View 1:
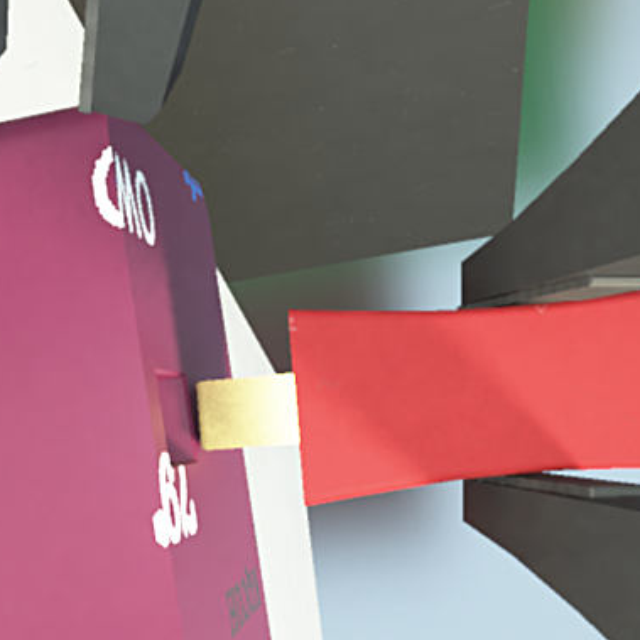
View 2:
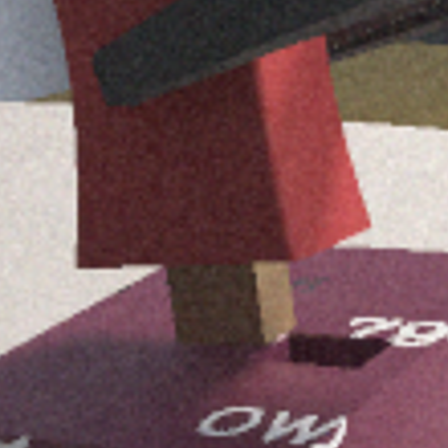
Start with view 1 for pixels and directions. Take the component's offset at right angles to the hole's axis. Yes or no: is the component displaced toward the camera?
No

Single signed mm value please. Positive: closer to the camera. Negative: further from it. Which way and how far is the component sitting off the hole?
-11.4

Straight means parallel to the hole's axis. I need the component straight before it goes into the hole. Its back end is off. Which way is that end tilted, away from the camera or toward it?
Away from the camera.

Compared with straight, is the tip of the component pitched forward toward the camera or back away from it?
The tip is pitched forward toward the camera.

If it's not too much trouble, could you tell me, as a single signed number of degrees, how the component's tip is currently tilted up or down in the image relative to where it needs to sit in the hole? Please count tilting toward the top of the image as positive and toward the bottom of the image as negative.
+4°
